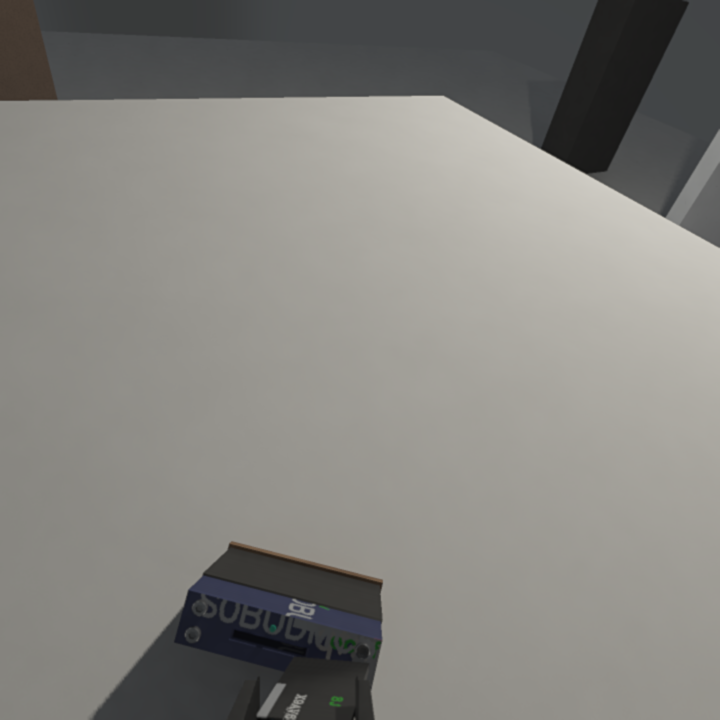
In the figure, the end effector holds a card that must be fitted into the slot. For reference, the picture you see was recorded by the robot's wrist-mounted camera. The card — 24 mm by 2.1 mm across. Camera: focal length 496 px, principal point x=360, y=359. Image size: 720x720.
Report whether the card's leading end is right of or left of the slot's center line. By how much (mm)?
20.6 mm right
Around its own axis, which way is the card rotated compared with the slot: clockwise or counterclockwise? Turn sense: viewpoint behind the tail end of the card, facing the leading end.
Counterclockwise
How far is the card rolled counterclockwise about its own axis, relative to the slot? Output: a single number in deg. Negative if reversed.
14
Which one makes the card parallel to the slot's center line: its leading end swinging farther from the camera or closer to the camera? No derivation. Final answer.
Farther
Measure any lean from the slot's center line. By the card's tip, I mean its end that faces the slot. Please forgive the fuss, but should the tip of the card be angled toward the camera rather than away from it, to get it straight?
No
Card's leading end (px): x=331, y=663
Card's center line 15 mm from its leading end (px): x=319, y=688
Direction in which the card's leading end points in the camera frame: [0.17, 0.12, 0.98]
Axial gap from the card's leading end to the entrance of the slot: 3.9 mm
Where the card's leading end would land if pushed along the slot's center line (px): x=332, y=657
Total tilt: 9 degrees
